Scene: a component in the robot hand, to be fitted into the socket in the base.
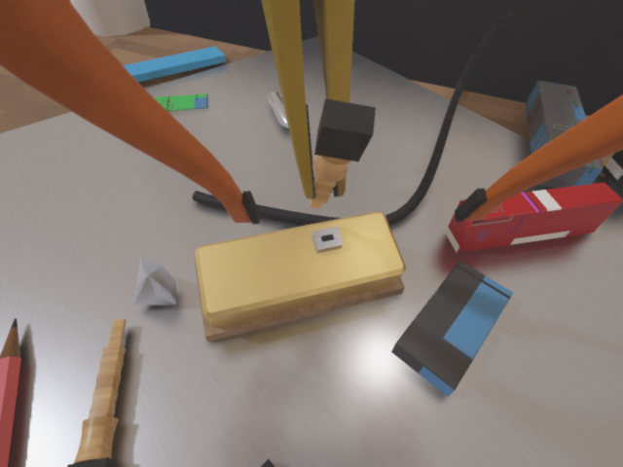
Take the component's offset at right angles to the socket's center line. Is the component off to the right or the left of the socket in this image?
The left
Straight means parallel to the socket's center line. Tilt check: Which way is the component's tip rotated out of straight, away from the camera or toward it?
The tip is rotated 13° away from the camera.
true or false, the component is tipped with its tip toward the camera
false
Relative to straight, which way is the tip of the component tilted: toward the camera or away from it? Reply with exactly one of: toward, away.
away
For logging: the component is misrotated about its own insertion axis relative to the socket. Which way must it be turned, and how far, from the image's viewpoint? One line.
counterclockwise 21 degrees
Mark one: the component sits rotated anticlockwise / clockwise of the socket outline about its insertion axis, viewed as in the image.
clockwise
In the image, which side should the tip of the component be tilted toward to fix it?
Right
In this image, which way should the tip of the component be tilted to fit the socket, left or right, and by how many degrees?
Right, 4 degrees
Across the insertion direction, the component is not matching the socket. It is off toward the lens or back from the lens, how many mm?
Back from the lens, 9.2 mm.
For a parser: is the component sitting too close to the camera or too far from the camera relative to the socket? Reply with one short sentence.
It is too far from the camera.
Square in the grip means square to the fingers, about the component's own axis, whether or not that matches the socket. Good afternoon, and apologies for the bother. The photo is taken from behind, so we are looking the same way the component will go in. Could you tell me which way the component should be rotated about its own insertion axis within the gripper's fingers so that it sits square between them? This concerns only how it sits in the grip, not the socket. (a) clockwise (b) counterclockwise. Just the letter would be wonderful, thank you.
b
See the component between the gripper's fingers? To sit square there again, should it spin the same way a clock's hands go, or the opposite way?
It should spin the opposite way to a clock's hands, by 14°.
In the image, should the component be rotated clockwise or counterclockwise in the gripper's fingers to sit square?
counterclockwise
